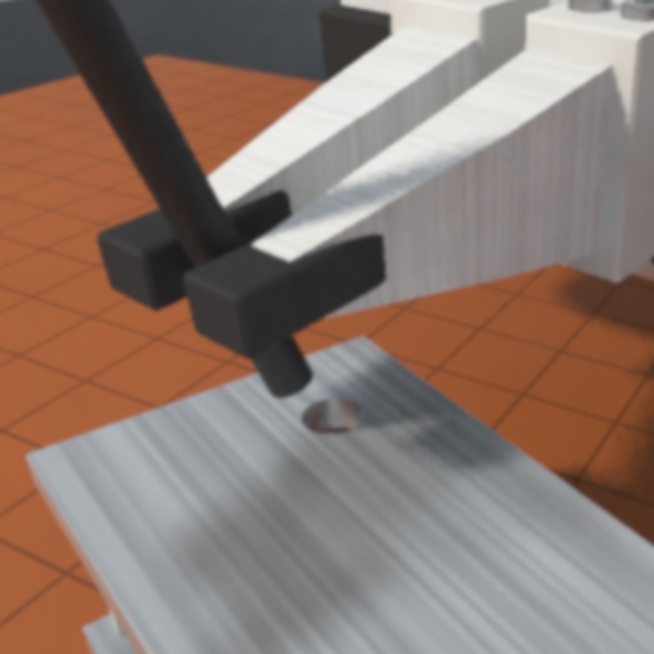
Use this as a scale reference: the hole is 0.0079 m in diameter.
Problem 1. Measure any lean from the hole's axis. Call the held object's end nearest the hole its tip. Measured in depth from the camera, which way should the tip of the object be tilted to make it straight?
Toward the camera
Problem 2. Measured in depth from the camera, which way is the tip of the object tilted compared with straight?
Away from the camera
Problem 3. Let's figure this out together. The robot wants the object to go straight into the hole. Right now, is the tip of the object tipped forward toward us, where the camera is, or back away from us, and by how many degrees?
Back away from us, 3 degrees.
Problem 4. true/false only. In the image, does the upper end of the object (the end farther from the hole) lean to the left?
true
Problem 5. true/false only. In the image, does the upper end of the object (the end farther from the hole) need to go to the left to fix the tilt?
false
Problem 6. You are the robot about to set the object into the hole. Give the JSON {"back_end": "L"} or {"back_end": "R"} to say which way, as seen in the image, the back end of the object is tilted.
{"back_end": "L"}
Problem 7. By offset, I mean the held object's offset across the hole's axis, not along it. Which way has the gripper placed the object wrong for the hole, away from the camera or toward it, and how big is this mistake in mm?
Toward the camera, 1.7 mm.
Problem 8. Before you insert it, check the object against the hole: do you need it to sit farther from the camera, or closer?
Farther
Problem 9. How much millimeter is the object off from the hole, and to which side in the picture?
4.6 mm to the left
